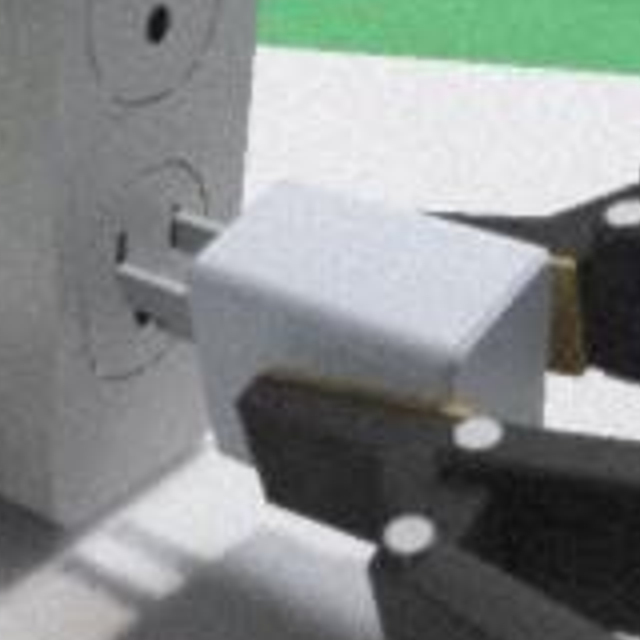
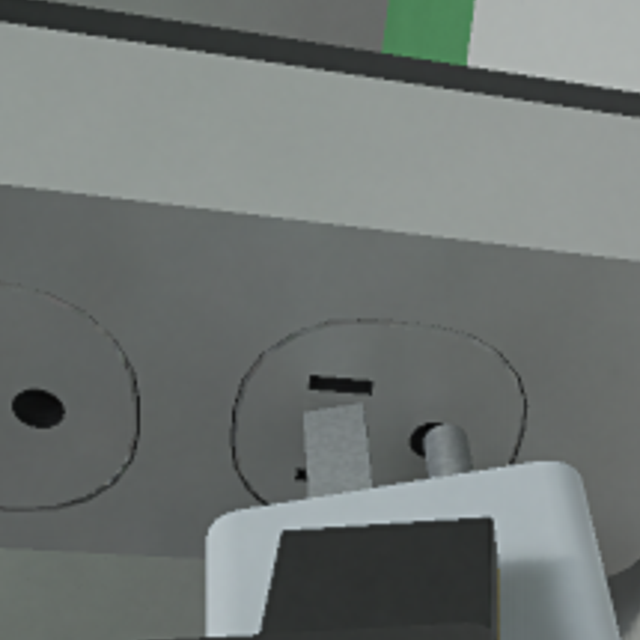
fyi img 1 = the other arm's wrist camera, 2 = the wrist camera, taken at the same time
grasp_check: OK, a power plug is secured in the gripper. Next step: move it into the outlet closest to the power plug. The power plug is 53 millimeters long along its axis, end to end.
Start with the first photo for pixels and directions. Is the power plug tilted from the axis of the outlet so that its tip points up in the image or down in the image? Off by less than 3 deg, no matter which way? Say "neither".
neither
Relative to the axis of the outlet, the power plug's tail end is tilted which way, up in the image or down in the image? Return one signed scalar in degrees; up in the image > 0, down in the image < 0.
-2
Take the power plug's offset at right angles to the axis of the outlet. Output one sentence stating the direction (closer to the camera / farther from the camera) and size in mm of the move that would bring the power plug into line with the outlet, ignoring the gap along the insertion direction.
Move it 0.6 mm closer to the camera.
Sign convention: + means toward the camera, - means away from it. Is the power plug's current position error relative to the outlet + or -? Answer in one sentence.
The error is -.
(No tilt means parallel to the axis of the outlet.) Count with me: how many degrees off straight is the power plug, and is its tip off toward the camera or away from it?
2 degrees, away from the camera.
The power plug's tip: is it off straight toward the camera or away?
Away, by 2°.
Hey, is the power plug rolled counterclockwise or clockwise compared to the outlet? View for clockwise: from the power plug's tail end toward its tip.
Counterclockwise
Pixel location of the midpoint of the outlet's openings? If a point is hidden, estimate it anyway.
(146, 273)
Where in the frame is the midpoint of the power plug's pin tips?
(155, 283)
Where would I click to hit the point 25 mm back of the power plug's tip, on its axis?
(302, 338)
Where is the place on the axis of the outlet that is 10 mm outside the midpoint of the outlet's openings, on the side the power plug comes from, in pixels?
(204, 292)
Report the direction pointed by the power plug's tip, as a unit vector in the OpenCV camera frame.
[-0.71, -0.36, 0.60]
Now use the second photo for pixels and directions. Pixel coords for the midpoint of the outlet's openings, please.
(379, 436)
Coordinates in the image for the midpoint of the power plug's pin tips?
(391, 446)
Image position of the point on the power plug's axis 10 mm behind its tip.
(400, 514)
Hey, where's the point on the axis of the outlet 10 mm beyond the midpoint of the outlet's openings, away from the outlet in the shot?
(388, 499)
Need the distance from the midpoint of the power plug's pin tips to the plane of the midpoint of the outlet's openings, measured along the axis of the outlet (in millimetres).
1.6
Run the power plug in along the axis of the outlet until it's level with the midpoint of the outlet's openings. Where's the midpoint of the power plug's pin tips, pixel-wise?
(390, 436)
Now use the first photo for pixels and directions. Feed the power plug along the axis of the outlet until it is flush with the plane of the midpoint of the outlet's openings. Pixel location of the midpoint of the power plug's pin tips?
(146, 280)
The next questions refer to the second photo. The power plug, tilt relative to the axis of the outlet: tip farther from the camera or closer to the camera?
Closer
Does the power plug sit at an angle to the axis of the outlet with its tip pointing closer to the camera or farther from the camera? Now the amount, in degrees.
3 deg closer
